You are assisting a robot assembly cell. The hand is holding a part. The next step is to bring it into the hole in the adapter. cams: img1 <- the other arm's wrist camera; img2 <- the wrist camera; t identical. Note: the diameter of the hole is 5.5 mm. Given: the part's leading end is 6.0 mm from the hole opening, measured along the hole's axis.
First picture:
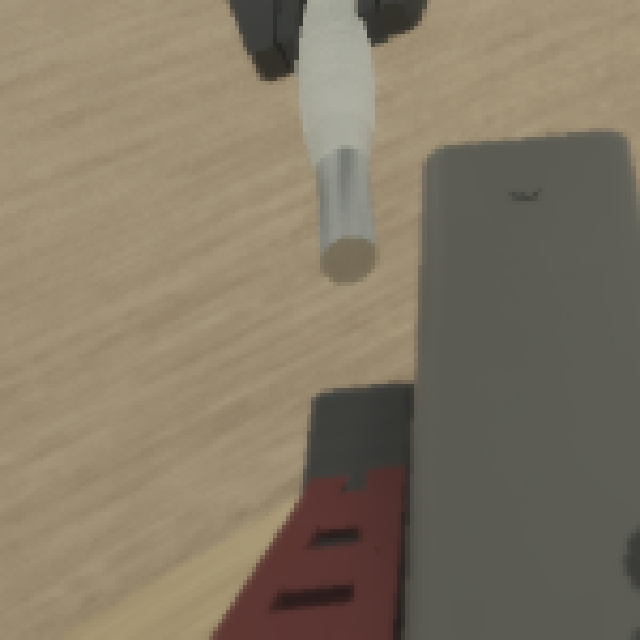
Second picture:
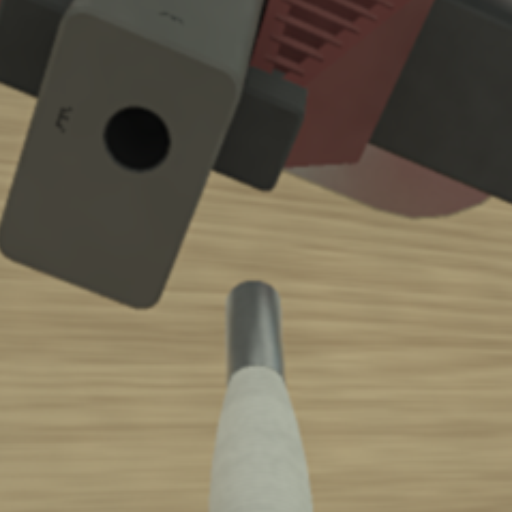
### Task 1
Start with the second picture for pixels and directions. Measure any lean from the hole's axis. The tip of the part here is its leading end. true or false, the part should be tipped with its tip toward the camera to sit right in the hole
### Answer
false

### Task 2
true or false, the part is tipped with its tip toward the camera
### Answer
true

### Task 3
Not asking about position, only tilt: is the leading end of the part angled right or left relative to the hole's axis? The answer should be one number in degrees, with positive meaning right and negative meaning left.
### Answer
-7

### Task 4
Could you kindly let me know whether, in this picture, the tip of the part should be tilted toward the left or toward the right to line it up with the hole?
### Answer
The tip should be tilted toward the right.

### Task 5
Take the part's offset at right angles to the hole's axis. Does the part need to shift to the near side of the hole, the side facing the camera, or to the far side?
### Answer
near

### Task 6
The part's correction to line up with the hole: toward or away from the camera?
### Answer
Toward
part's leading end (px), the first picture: (349, 260)
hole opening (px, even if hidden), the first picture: (518, 227)
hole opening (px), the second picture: (137, 140)
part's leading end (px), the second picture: (253, 302)
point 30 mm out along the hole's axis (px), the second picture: (75, 297)
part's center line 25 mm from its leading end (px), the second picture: (260, 497)
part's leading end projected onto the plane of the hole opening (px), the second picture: (257, 272)
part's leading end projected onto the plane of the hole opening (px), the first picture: (343, 319)
